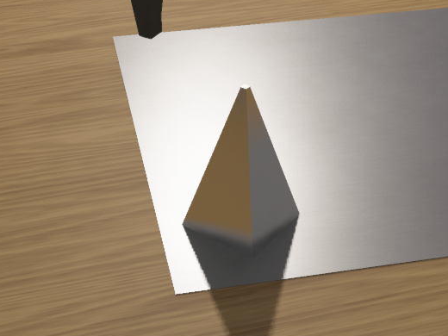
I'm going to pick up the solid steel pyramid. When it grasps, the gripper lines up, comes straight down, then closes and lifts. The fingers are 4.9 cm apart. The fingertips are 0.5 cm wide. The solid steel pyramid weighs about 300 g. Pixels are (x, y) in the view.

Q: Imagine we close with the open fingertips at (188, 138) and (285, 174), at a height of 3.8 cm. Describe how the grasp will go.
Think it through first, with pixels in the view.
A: Way in: clear.
The fingers overlap it by 2.3 cm from their tips.
Width at the pads: 1.8 cm
Once gripped, the pads press on it about 15° from head-on.
Weight: about 300 g
Center of mass: (242, 186), 0.6 cm horizontally from the middle of where it's gripped
The pads can hold that.
Answer: It's held firmly, and lifts cleanly.
